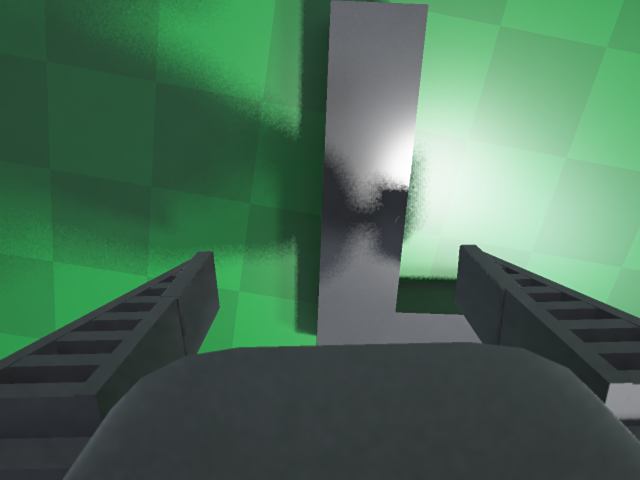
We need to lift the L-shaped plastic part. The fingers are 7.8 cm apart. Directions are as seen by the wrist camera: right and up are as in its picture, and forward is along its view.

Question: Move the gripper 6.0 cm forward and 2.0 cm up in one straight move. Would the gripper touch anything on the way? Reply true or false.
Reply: true

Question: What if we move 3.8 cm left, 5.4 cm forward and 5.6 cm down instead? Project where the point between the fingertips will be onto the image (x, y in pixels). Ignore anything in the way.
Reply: (249, 388)

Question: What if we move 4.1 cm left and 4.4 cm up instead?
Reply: (209, 142)

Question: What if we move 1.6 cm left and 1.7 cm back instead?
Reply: (281, 282)

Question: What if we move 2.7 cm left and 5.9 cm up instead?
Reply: (252, 96)

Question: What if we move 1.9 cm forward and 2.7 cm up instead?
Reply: (334, 200)

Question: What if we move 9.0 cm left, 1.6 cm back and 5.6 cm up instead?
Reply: (24, 88)
